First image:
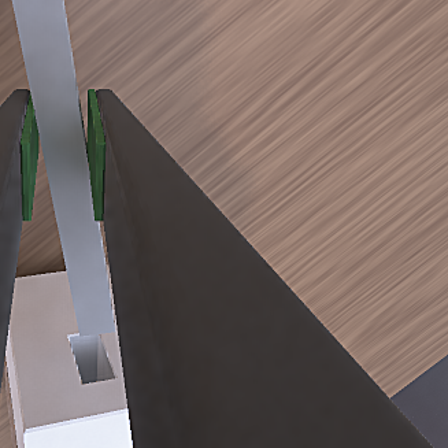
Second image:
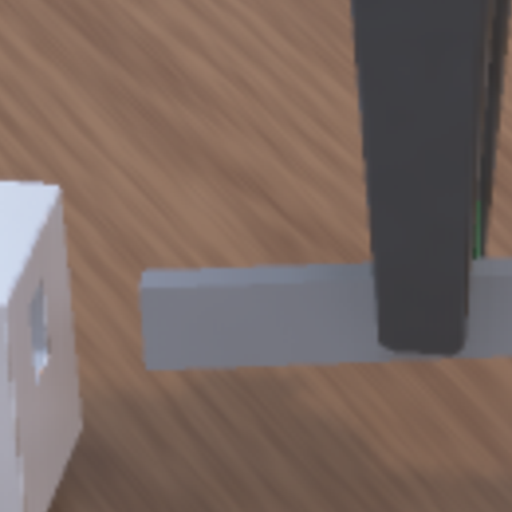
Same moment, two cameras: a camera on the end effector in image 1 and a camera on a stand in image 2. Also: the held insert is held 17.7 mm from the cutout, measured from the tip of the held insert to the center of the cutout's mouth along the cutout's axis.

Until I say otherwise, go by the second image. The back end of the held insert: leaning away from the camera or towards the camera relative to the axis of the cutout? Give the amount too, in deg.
7.2 deg away
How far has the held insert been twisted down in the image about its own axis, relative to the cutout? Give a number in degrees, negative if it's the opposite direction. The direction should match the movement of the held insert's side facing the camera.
-12.2
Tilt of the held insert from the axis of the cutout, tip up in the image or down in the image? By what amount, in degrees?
6.7 deg down
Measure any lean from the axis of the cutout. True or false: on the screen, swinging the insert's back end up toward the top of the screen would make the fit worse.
True
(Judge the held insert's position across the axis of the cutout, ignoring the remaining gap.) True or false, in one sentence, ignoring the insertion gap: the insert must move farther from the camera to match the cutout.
True, it must move farther from the camera.
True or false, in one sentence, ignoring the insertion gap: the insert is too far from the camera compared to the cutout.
False, it is not too far from the camera.
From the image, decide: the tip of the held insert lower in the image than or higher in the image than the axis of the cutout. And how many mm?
3.0 mm higher
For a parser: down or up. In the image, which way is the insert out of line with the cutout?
up
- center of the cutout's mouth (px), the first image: (91, 355)
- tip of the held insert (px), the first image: (95, 308)
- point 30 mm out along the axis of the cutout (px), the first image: (93, 254)
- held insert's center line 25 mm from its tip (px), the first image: (79, 219)
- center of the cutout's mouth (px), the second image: (39, 330)
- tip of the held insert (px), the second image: (144, 320)
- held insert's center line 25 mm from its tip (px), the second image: (297, 314)
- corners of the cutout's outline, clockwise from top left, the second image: (42, 280), (49, 353), (36, 381), (29, 307)
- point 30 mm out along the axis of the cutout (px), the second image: (219, 344)
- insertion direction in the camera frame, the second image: [-1.00, -0.08, 0.06]
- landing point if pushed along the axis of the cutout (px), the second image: (38, 312)
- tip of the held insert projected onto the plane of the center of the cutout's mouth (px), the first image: (93, 367)
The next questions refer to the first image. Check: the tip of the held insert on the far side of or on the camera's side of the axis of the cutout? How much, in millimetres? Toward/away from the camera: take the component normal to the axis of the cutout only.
3.4 mm to the camera's side
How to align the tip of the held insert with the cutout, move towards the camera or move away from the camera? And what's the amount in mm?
3.4 mm away
